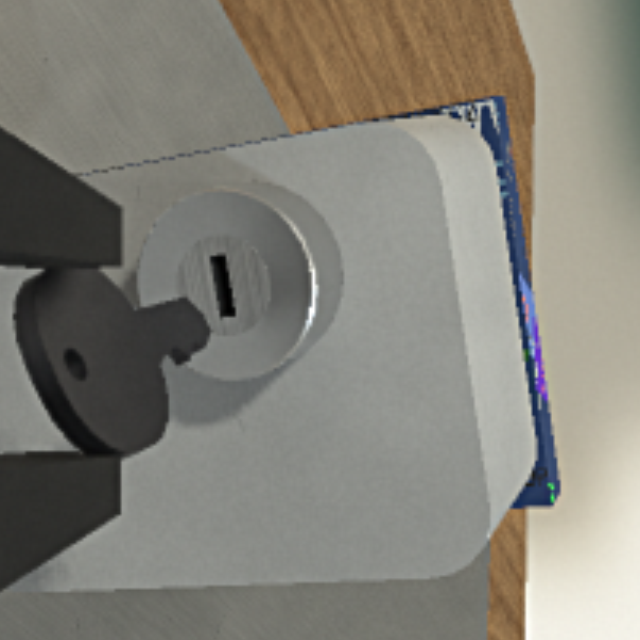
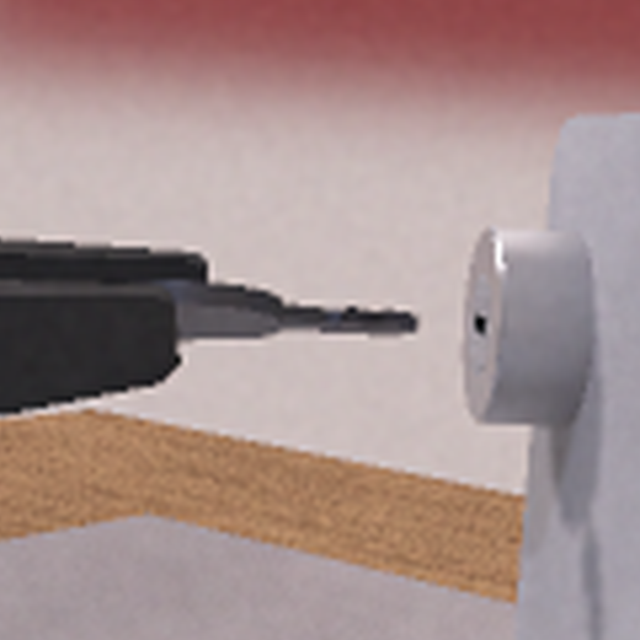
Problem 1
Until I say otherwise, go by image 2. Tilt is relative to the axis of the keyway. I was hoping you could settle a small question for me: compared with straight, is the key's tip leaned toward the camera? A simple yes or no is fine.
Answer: Yes
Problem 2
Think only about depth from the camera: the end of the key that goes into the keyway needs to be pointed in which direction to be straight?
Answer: Away from the camera
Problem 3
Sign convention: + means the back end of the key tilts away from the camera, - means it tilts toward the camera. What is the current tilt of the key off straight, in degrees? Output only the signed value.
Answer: +2
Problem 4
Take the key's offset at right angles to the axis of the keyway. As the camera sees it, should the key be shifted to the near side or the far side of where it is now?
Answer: the far side
